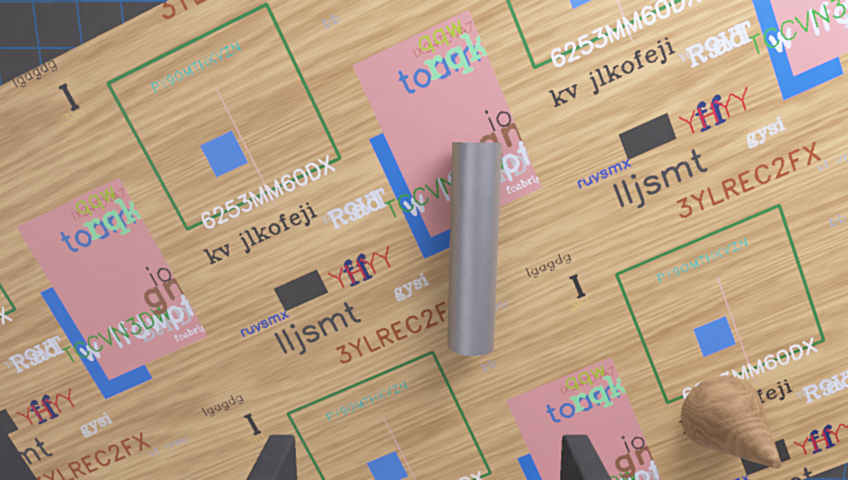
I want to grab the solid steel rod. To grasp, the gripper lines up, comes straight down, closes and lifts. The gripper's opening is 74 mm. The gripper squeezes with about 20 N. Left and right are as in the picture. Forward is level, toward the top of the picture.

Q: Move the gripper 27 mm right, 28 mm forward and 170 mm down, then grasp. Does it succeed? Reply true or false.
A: true
